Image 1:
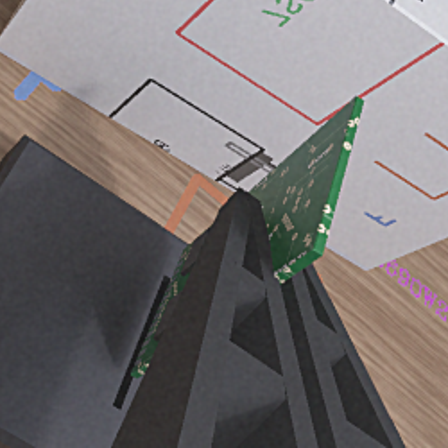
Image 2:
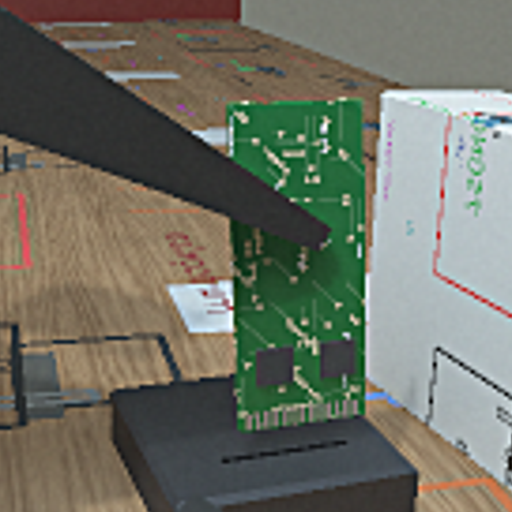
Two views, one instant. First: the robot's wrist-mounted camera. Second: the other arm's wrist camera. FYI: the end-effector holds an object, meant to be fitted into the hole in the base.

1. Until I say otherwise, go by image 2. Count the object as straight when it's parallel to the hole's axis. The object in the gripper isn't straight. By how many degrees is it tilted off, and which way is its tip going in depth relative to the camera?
7°, tip toward the camera
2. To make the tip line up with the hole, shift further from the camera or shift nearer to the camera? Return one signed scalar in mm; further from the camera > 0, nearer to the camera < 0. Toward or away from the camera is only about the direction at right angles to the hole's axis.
-3
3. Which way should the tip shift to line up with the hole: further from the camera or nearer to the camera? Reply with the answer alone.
nearer
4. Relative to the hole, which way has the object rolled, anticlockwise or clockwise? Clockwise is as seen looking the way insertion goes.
clockwise
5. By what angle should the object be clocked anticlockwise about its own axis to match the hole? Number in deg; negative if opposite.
2
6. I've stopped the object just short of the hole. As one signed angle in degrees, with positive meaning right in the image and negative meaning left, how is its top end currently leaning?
-4°
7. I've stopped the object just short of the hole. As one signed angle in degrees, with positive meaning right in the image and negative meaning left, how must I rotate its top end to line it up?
4°
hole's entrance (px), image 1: [143, 338]
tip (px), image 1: [161, 310]
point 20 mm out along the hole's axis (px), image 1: [194, 314]
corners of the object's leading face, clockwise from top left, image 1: [183, 249], [189, 253], [136, 379], [129, 375]
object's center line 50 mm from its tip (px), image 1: [279, 216]
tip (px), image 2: [302, 422]
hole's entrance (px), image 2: [284, 451]
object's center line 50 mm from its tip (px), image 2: [298, 190]
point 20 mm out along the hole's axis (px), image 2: [288, 366]
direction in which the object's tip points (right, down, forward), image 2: [0.02, 0.95, 0.30]
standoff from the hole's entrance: 6 mm
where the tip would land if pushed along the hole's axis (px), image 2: [301, 446]
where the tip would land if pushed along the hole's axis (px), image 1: [147, 317]
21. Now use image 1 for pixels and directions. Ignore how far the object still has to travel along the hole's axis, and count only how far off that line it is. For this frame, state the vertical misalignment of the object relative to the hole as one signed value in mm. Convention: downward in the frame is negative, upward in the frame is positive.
+3 mm
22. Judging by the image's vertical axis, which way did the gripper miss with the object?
Up
